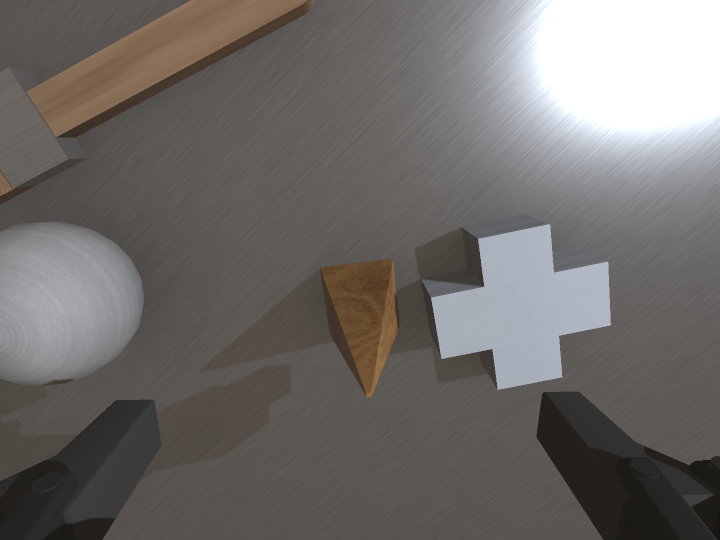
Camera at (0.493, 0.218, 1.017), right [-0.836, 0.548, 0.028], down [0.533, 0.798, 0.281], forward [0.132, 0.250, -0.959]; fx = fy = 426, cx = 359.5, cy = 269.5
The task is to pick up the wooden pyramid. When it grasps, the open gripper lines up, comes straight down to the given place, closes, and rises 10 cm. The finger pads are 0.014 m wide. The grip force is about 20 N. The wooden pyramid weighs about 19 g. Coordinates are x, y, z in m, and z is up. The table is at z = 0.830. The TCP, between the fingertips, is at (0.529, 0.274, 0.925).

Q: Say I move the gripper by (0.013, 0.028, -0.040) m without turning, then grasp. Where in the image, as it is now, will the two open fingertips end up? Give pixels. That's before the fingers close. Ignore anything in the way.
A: (231, 426) and (495, 420)

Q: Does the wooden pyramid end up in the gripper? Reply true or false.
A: false

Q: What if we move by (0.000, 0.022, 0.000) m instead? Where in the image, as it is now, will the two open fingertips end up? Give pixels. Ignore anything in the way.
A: (214, 483) and (575, 474)

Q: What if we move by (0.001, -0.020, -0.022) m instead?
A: (142, 328) and (474, 323)
